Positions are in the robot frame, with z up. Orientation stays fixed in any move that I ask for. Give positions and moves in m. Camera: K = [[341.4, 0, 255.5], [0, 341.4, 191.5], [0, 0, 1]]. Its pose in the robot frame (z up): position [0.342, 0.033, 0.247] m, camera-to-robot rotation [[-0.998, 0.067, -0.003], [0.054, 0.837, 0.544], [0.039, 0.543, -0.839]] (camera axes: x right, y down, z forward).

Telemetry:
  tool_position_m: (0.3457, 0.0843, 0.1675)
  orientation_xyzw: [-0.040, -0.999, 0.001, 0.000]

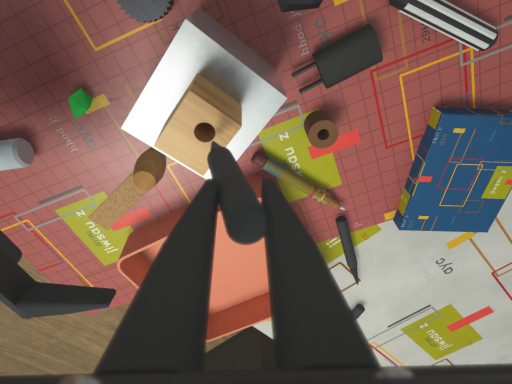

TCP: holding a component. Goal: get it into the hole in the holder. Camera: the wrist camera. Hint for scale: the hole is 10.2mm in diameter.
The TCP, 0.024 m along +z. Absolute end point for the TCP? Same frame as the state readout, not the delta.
(0.3457, 0.0843, 0.1915)
